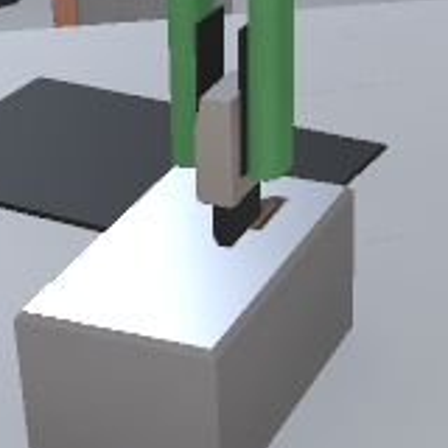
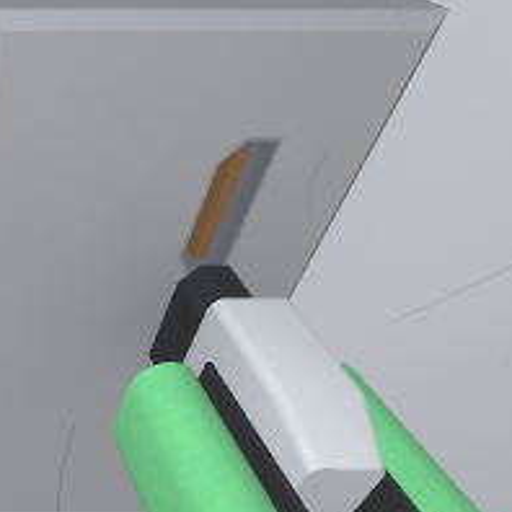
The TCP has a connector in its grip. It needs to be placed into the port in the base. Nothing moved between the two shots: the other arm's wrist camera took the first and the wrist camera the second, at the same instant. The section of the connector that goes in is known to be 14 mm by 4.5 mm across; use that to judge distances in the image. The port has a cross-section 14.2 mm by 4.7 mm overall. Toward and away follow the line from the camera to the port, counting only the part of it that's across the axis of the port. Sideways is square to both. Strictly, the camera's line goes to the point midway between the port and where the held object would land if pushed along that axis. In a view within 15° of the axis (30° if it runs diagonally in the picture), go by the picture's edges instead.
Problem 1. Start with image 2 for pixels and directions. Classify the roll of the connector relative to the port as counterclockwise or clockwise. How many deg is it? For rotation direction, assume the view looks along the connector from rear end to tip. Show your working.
Across its tip, its midline runs from [161, 318] to [202, 318]
Matched to the port, that would run from [161, 318] to [202, 318]
So it's rolled about 0°
=> 0 degrees
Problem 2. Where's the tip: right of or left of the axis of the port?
Left
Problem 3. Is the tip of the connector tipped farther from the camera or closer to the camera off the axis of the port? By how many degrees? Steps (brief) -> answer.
Tip at [181, 318]
10 mm back along its center line: [216, 378]
If it were straight, that would be at [216, 378]
The difference has a component of 0.0 px closer to the camera
At about 6.89 px/mm, that's 0.0 / 6.89 = 0.0 mm
Its rear end leans asin(0.0 / 10) = 0° that way
=> 0 degrees
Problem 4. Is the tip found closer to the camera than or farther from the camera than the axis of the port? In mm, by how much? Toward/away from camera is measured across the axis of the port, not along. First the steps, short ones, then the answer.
Image 2: tip at [181, 318], port at [222, 212]
Image 1: tip at [235, 230], port at [262, 212]
Let g be the gap along the axis, d the offset away from image 2's camera, and s the offset to the right in image 2
s ≈ -8.5 mm
In image 2 it looks 6.7 mm out along the axis: 0.62 g + 0.78 d + 0.07 s = 6.7
In image 1 it looks -3.2 mm out along the axis: 0.89 g - 0.42 d + 0.16 s = -3.2
Solving: g = 1.7 mm, d = 8.0 mm
=> 8.0 mm farther
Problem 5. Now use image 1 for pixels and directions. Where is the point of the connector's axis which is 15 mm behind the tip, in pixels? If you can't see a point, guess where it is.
[233, 155]
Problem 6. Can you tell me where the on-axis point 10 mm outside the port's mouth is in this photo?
[261, 164]
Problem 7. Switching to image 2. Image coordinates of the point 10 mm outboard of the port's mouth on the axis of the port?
[266, 266]
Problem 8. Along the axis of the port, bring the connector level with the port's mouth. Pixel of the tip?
[176, 309]
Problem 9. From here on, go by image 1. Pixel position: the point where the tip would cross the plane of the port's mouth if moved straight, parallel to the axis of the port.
[235, 238]
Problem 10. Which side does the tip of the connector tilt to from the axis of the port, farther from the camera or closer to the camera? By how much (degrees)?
0 degrees
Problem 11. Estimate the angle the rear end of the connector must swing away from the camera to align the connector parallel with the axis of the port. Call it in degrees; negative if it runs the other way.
0
